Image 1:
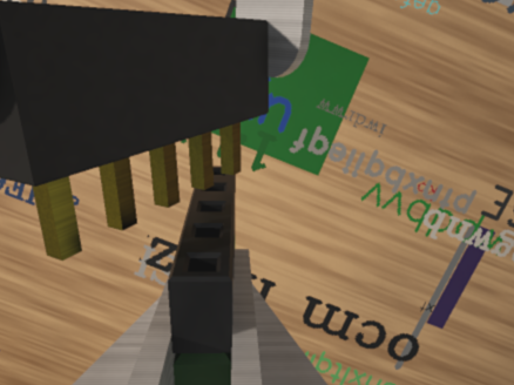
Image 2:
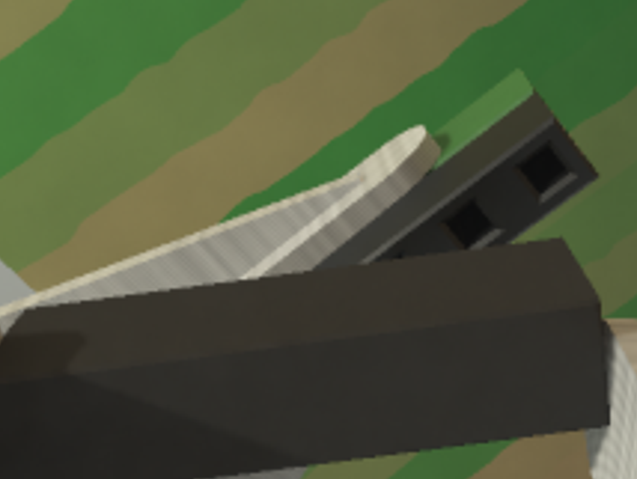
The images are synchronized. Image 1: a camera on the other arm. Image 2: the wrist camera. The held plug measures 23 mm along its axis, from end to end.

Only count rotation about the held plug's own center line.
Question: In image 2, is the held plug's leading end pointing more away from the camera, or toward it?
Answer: away

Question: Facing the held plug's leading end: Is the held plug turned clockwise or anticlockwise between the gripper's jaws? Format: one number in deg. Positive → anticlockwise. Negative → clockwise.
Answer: -9

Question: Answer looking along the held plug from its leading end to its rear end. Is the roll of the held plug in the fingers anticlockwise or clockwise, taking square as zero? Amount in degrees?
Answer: clockwise, 9°

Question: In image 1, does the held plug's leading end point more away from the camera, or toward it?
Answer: away

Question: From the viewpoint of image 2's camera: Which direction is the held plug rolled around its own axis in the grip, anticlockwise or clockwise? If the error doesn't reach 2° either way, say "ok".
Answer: anticlockwise
